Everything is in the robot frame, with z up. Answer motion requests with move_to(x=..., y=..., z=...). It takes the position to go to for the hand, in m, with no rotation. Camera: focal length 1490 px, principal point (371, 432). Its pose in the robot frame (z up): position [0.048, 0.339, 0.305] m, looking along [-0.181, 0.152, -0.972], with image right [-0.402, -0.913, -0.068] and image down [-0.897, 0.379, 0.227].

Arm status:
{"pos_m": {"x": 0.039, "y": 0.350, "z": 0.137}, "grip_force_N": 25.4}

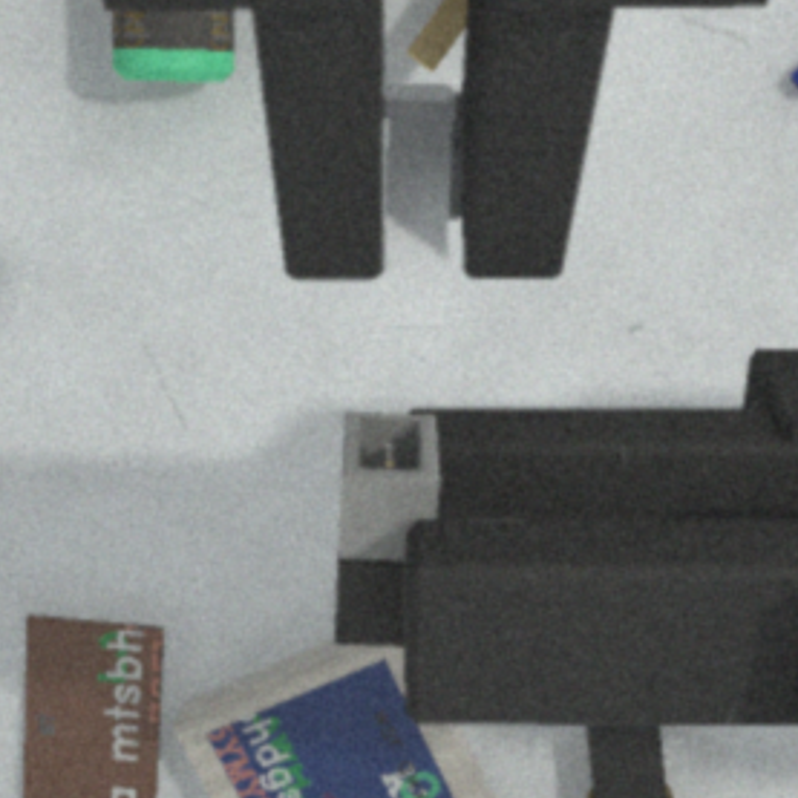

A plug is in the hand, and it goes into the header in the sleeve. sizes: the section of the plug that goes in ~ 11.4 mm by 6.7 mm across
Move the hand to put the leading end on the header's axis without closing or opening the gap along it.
move_to(x=0.039, y=0.352, z=0.140)
